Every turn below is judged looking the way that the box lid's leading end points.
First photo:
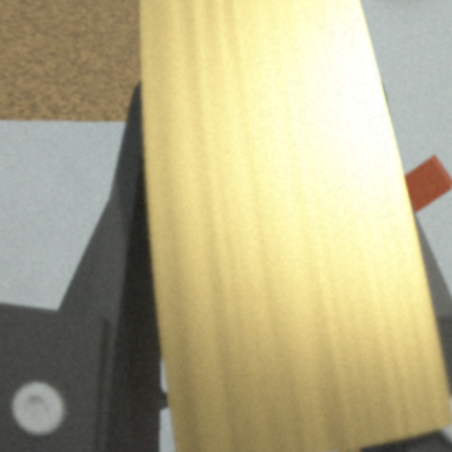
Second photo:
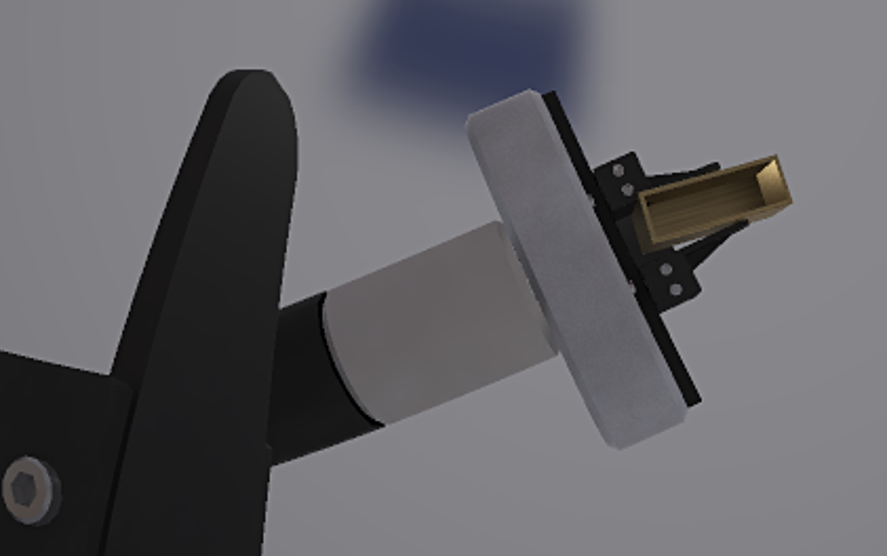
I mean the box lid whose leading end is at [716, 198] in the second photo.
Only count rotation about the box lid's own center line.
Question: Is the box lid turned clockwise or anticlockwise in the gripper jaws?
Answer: Anticlockwise
